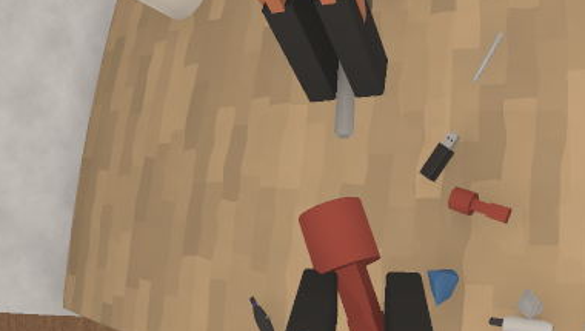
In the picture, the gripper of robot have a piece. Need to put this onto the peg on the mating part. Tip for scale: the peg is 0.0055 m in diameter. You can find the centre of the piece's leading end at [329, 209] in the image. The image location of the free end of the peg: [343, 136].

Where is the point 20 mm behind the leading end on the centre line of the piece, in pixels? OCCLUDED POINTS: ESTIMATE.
[353, 282]

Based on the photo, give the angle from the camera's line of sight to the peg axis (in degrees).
67

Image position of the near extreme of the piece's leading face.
[329, 200]

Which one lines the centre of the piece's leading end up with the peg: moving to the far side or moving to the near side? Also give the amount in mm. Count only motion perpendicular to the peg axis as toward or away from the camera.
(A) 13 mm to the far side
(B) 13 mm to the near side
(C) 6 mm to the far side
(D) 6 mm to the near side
C

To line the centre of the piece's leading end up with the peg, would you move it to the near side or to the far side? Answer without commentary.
Far side

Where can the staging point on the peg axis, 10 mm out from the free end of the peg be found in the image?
[341, 170]

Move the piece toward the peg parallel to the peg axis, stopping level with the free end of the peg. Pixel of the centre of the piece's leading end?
[334, 127]

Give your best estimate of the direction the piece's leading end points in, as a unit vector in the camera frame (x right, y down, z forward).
[-0.32, -0.89, 0.33]

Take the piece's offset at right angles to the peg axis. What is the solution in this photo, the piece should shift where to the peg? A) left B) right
B
